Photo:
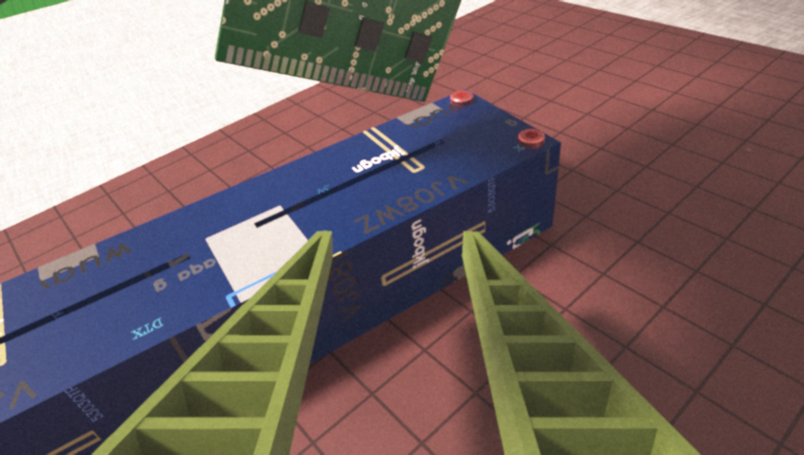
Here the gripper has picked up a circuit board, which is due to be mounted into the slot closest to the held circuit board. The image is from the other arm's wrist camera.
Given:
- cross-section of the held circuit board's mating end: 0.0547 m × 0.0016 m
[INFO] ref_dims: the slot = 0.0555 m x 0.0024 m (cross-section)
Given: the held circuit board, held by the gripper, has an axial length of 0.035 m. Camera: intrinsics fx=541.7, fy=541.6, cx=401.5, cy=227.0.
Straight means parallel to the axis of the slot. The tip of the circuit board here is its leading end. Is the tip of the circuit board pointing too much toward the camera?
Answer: Yes
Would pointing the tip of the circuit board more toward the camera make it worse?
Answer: Yes
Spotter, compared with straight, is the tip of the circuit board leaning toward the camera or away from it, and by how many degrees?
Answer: Toward the camera, 9.6°
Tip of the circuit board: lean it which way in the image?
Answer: Right
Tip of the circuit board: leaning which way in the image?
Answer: Left
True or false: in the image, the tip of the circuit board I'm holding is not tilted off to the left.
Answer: False
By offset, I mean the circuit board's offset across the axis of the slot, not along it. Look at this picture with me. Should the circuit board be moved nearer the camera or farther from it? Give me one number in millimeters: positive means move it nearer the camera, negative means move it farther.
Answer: +7.9 mm
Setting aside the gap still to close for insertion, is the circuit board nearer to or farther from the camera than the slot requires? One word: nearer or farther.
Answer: farther
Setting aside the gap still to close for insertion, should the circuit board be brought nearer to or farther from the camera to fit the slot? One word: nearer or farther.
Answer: nearer
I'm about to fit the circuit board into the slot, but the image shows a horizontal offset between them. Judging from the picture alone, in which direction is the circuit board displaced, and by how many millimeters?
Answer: Left, 1.1 mm.
